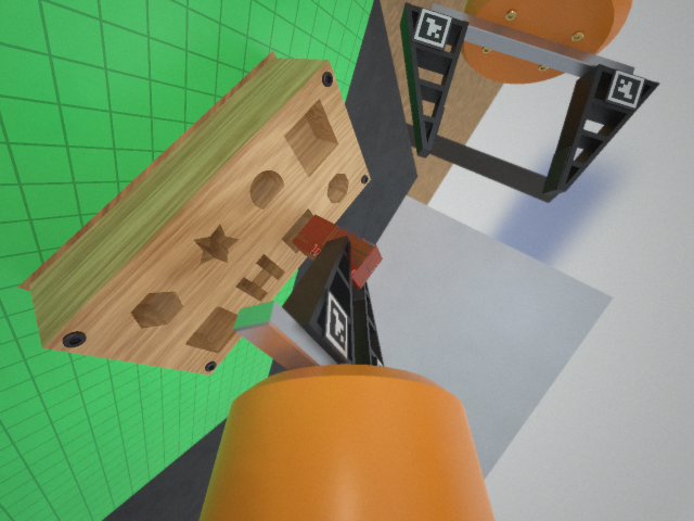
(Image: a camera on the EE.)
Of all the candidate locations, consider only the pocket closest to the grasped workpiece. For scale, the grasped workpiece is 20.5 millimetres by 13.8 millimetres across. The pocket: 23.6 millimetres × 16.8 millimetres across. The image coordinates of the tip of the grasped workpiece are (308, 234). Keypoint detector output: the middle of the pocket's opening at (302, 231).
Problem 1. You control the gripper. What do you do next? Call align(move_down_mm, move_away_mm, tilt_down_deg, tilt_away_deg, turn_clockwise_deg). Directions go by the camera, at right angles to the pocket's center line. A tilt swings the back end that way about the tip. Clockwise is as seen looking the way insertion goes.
align(0.5, 0.0, 0, 0, 0)

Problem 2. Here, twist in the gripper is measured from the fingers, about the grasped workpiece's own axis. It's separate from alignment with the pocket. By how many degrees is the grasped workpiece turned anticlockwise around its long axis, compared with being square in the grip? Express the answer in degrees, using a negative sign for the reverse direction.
8

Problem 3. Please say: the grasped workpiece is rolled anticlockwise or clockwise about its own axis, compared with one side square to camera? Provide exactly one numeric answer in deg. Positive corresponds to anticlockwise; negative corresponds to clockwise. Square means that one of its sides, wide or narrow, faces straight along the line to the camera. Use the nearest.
-15

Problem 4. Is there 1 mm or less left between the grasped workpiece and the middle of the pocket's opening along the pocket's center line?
No

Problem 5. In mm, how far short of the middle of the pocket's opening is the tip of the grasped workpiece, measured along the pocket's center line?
5 mm

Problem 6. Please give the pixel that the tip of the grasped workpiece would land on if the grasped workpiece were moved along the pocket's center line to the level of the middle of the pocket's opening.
(302, 230)

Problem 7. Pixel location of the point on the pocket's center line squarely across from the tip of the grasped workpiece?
(307, 234)
